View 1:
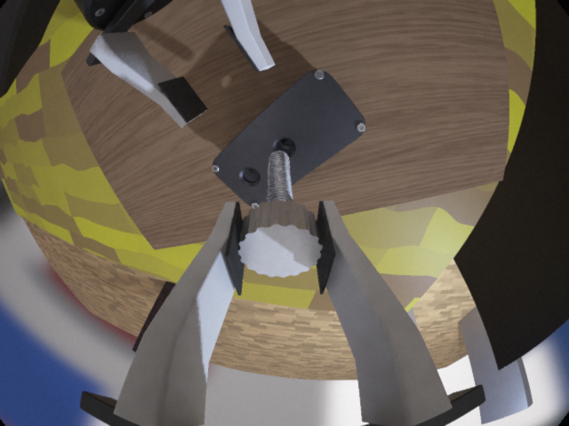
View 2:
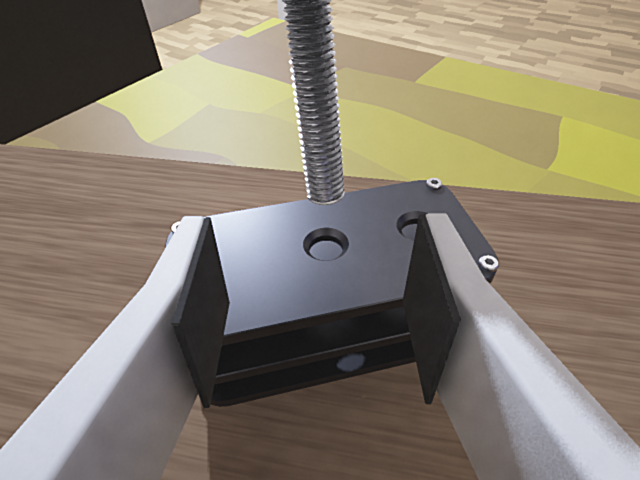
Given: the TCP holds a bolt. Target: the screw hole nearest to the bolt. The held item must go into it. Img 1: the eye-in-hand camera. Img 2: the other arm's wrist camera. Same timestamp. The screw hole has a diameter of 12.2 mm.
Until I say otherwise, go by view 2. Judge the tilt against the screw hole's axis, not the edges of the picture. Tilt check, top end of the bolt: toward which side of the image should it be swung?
Right

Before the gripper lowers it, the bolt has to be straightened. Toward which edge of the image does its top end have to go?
Right

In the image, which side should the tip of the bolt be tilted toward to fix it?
Left

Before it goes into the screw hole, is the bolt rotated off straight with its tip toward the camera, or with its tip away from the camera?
It's rotated with its tip toward the camera.
